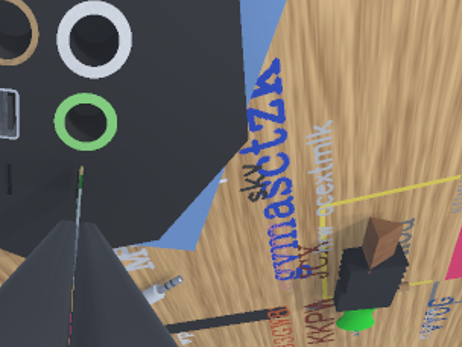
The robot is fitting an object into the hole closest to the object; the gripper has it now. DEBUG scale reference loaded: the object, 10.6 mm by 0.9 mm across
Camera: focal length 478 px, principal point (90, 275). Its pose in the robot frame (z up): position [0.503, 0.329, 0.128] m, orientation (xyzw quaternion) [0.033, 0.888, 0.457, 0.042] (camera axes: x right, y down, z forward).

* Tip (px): (80, 182)
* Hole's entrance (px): (79, 187)
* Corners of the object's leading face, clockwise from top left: (80, 166), (83, 166), (80, 197), (77, 196)
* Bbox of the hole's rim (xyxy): [75, 171, 83, 202]
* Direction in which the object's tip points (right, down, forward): [0.03, -0.74, 0.68]
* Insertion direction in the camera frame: [0.03, -0.74, 0.68]
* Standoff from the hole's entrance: 2.5 mm
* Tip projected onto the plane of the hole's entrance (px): (80, 176)
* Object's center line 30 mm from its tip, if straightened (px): (74, 256)
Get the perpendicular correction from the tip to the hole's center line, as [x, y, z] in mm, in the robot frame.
[0.9, 3.6, 0.5]
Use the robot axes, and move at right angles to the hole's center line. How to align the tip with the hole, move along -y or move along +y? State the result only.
+y
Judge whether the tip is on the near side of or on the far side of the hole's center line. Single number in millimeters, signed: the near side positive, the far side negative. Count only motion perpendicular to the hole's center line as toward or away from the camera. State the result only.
3.8
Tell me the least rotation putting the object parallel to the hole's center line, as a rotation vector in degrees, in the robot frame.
[0, 0, 0]
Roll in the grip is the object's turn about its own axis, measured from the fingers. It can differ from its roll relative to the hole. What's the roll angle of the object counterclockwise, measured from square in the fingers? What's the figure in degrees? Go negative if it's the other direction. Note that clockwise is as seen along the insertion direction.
0.0
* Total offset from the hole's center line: 3.8 mm
